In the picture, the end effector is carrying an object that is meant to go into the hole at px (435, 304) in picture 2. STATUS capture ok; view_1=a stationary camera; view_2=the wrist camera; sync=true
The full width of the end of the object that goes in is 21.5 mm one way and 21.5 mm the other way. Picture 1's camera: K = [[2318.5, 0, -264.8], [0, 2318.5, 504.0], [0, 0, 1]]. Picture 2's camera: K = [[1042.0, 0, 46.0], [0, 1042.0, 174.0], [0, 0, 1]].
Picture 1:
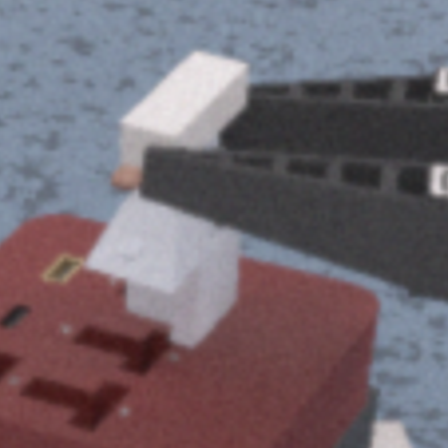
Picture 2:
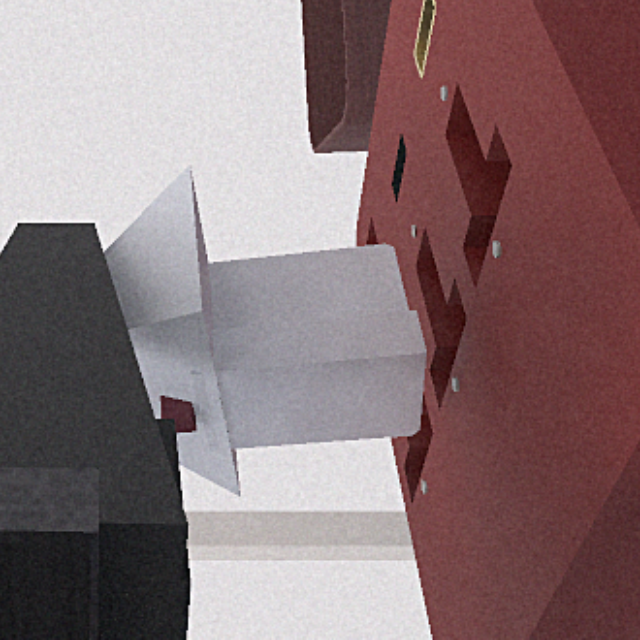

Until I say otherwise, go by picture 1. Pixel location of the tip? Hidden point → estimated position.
(174, 314)

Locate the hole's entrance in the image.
(119, 344)

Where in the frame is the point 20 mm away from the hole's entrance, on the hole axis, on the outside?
(125, 272)

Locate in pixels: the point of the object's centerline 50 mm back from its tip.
(183, 135)

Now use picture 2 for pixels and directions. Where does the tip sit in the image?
(407, 325)

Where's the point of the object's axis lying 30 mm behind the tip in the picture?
(186, 346)

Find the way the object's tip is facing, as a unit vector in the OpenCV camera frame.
[0.97, -0.12, -0.19]

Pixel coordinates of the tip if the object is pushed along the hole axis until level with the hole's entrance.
(461, 324)

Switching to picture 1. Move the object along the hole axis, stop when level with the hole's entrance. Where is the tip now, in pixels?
(172, 339)

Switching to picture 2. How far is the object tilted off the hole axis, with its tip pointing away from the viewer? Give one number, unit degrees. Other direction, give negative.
-5

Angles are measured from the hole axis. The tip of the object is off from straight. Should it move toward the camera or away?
away

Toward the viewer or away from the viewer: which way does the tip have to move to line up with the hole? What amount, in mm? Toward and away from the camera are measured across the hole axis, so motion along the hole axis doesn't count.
away, 13.0 mm

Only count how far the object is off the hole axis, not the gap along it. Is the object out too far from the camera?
No

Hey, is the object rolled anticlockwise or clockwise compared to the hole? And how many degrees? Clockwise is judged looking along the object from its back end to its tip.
clockwise, 4 deg

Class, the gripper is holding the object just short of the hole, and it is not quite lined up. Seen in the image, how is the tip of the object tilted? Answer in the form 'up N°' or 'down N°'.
up 4°

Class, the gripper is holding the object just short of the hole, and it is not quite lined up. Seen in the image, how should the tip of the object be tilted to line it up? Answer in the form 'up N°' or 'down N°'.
down 4°

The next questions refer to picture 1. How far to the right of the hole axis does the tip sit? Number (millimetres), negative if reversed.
12.6

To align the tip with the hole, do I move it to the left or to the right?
left
